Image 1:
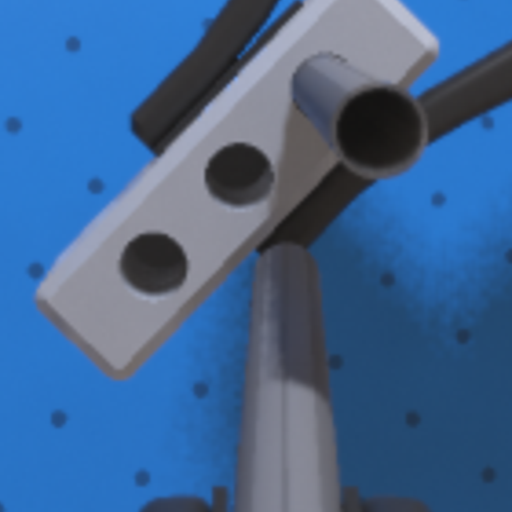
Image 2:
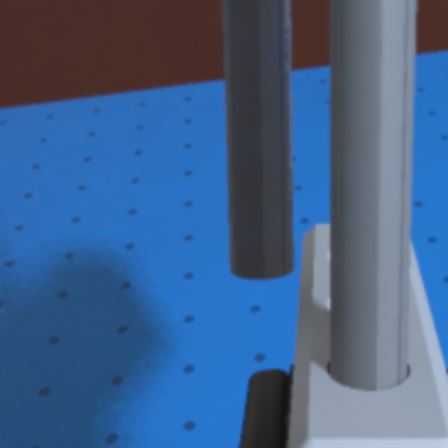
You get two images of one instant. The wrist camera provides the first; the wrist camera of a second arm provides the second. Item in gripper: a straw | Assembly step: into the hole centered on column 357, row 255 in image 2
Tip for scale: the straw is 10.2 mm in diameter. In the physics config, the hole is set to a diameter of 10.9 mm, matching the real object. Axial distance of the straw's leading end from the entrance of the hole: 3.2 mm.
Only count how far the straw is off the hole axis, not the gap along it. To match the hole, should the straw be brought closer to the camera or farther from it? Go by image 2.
Farther
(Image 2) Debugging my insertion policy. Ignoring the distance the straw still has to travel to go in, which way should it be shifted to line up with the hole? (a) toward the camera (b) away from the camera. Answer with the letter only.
b
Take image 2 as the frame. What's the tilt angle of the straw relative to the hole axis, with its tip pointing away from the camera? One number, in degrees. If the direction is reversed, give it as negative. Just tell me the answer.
-3.9
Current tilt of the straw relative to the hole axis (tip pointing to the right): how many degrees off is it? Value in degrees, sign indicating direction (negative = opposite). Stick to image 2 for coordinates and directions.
0.3
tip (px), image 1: (286, 275)
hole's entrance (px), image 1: (153, 266)
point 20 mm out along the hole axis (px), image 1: (147, 289)
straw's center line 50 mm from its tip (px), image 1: (286, 368)
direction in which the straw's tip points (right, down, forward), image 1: [0.04, -0.07, 1.00]
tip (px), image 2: (262, 269)
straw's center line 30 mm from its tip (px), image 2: (258, 80)
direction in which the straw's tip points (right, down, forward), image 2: [0.01, 0.99, 0.16]
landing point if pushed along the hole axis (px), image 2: (262, 287)
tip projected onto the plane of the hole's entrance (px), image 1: (285, 271)
